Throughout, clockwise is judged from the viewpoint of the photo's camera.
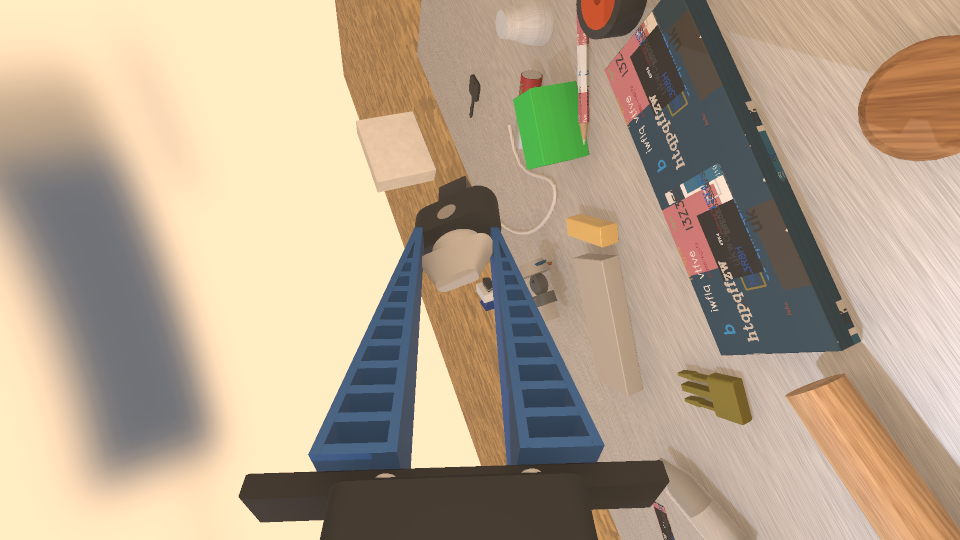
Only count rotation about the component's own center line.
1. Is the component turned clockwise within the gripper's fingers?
no
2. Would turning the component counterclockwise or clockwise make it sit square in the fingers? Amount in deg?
clockwise, 27.1°
